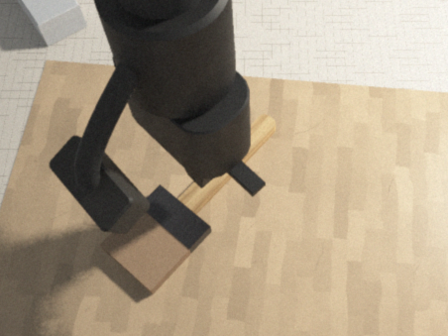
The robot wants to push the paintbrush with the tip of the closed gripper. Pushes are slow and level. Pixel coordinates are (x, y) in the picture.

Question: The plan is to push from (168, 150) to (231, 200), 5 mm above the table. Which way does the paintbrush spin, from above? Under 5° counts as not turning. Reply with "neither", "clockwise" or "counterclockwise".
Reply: clockwise
